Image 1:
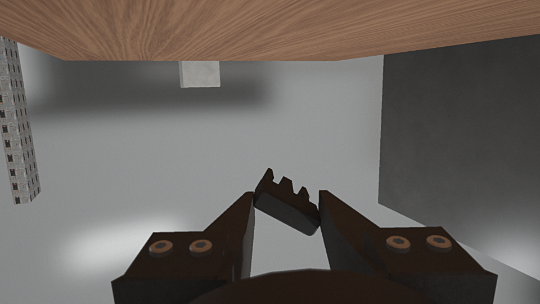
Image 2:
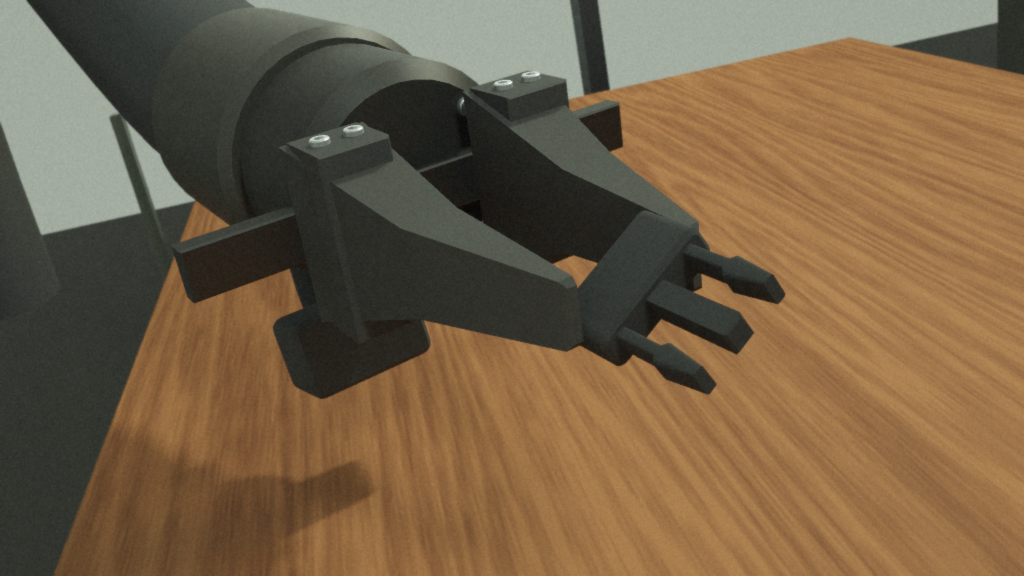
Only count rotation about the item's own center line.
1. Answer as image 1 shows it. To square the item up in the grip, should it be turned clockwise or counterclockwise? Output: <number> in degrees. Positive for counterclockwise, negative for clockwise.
31
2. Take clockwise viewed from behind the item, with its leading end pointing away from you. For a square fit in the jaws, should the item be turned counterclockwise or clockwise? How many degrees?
31 deg counterclockwise
